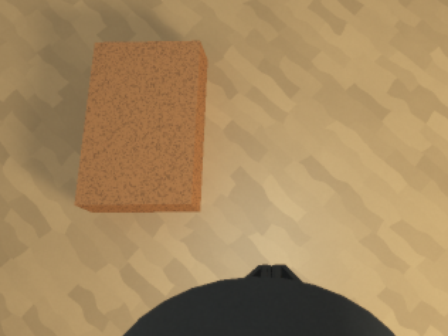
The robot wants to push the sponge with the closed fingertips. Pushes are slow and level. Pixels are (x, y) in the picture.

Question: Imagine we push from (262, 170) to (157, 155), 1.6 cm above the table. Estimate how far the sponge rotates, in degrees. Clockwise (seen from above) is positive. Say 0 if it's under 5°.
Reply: 24
